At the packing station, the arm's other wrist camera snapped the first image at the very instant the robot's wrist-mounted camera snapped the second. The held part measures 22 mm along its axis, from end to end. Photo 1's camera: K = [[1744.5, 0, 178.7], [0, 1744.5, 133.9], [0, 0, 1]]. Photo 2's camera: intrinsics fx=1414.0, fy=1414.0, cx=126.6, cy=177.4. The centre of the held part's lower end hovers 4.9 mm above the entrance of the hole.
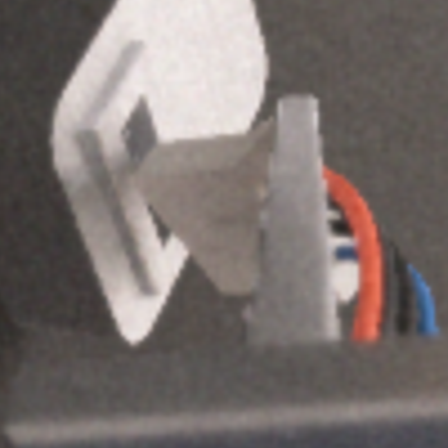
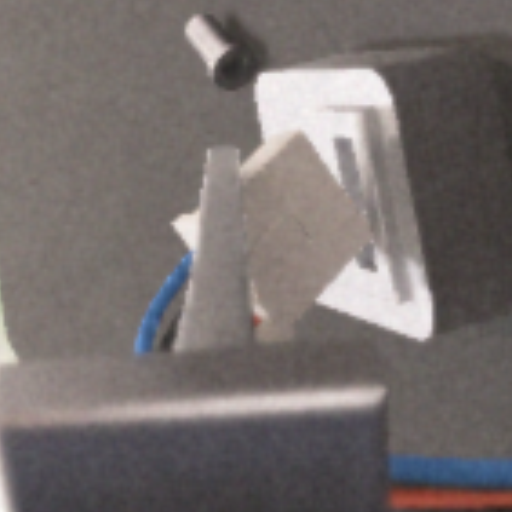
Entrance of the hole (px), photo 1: (153, 172)
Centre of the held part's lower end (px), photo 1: (191, 218)
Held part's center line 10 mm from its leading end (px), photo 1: (243, 215)
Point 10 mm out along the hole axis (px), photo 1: (229, 180)
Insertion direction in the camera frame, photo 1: [-0.90, -0.08, 0.42]
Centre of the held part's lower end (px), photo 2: (326, 183)
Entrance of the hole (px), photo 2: (355, 204)
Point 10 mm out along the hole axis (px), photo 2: (292, 220)
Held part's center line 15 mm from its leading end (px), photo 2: (260, 251)
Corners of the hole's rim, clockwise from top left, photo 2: (332, 136), (352, 137), (378, 273), (357, 267)
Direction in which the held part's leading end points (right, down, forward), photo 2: [0.67, -0.63, 0.40]
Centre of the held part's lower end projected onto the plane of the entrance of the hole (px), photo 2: (357, 175)
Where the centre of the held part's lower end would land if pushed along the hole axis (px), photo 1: (154, 214)
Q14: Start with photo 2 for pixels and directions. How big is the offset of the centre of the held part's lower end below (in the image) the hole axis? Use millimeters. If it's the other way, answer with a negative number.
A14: -3.9
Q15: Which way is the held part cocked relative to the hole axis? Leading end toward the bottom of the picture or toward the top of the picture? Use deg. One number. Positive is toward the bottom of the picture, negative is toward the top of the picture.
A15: -27
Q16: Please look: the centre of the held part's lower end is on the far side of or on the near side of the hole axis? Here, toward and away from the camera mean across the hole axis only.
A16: Near side
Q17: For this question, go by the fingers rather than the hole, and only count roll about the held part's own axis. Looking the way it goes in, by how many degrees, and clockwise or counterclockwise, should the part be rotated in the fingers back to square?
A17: It should be rotated 22° clockwise back to square.
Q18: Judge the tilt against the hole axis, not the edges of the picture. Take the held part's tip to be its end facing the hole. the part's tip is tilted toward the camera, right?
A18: no
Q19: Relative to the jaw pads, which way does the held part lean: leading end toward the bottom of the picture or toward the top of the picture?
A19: Up
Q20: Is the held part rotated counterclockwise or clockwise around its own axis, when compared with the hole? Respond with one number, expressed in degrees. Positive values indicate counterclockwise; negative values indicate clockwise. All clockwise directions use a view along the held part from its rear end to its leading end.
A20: 0
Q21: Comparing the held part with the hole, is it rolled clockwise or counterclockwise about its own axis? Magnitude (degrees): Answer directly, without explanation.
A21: 0°
